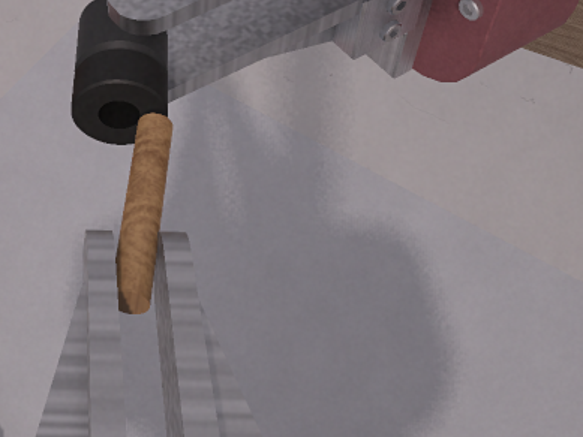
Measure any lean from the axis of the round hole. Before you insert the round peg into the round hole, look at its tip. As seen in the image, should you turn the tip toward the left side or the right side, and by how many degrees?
The left side, 6 degrees

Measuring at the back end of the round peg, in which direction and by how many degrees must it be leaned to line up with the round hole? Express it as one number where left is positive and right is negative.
-6°

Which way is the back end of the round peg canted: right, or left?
It's canted left.

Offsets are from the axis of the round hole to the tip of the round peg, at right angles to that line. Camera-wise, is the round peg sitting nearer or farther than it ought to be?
nearer

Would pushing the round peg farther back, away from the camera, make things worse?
No

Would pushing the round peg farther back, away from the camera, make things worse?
No

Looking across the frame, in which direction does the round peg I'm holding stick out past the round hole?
To the right.

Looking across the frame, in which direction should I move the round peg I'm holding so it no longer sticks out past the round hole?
To the left.

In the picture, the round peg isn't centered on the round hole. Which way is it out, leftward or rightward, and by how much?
Rightward, 6 mm
